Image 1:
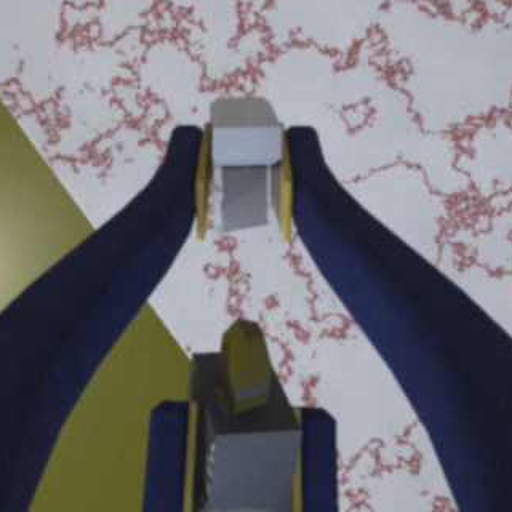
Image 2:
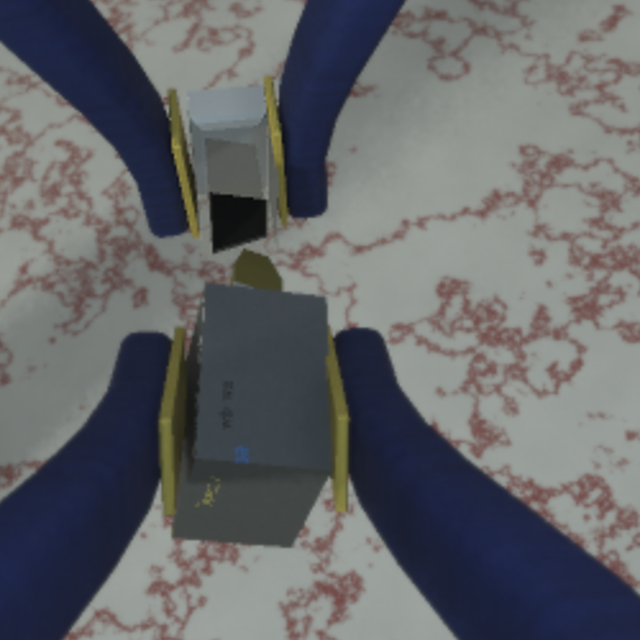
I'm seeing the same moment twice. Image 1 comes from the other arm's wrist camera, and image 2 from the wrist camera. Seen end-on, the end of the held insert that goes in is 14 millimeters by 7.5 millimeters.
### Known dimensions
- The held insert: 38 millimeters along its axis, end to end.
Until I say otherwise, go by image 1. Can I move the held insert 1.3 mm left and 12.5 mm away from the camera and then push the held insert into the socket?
Not yet. Tilt the held insert's rear end 8° right, pivoting on its leading end. Twist it 11° counterclockwise, as seen from its rear end. Then make that move, and guide it straight in.
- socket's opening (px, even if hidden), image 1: (244, 215)
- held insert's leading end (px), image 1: (251, 328)
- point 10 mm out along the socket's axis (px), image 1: (244, 259)
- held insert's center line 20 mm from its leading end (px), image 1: (239, 420)
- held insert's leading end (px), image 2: (252, 264)
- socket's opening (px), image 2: (239, 221)
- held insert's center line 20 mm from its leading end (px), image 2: (250, 380)
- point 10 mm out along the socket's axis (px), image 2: (245, 268)
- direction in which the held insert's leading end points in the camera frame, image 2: [0.01, -0.76, 0.65]
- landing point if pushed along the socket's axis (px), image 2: (239, 173)
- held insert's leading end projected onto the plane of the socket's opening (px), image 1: (250, 240)
